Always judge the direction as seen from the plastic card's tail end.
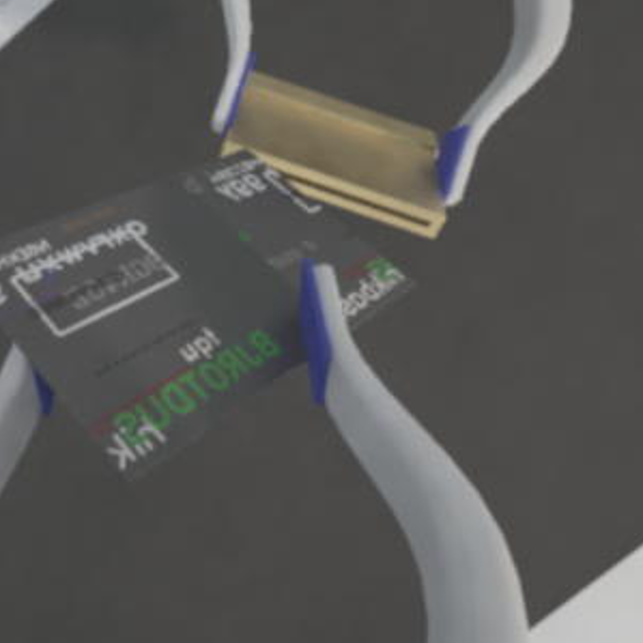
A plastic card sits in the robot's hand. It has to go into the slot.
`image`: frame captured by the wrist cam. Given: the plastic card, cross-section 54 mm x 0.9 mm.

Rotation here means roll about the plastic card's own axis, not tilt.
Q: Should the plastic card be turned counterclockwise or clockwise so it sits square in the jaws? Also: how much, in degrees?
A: 24 degrees counterclockwise

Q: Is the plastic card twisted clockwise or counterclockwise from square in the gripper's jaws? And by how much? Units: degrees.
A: 24 degrees clockwise
